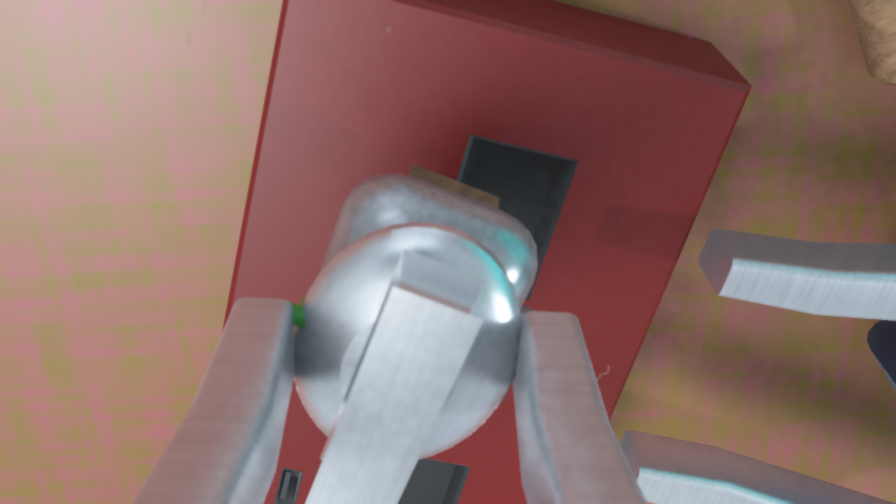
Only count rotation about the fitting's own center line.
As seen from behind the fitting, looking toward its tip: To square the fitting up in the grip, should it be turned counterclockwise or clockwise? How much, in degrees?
counterclockwise, 17 deg
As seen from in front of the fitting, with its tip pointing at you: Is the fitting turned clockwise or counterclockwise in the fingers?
counterclockwise
